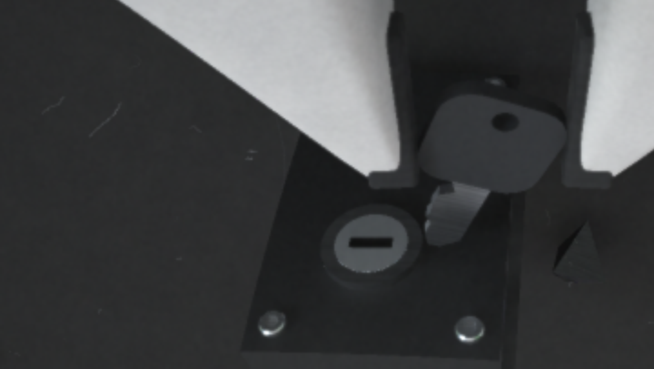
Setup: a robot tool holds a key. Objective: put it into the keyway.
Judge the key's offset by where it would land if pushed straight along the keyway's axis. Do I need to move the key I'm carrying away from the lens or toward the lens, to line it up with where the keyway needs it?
I need to move it away from the lens.
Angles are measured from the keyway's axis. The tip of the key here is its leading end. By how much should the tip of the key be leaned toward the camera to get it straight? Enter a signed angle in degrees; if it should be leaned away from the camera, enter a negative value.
7°
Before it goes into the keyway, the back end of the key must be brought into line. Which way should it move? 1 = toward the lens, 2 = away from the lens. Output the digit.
2
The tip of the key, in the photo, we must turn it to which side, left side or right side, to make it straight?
right
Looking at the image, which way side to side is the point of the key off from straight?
Left
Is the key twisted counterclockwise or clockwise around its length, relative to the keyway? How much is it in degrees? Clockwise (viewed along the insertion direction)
4° counterclockwise
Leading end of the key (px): (434, 240)
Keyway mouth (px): (370, 242)
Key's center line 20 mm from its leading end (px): (471, 174)
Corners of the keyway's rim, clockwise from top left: (350, 237), (393, 237), (391, 248), (348, 247)
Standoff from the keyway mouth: 2 mm
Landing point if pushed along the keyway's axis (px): (434, 245)
